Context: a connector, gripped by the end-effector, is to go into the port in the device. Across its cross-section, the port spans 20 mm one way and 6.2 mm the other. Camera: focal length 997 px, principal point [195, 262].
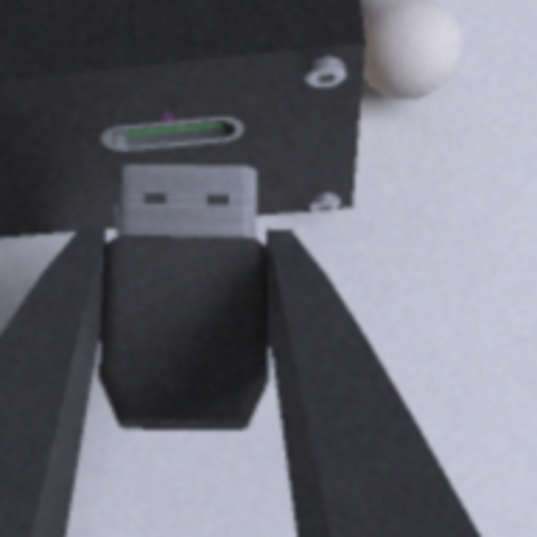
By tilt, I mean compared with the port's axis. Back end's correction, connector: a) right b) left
a

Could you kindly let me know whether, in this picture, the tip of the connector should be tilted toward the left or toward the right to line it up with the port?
The tip should be tilted toward the left.

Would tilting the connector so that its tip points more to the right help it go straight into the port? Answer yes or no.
no

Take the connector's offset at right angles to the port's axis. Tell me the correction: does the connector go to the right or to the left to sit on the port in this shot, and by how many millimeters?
To the left, 2 millimeters

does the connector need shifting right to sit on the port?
no

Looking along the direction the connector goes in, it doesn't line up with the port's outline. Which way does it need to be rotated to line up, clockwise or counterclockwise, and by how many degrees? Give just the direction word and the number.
counterclockwise 8

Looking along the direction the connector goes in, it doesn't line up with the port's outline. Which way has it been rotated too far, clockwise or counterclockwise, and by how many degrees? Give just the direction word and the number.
clockwise 8

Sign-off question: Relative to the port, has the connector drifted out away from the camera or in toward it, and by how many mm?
In toward the camera, 11 mm
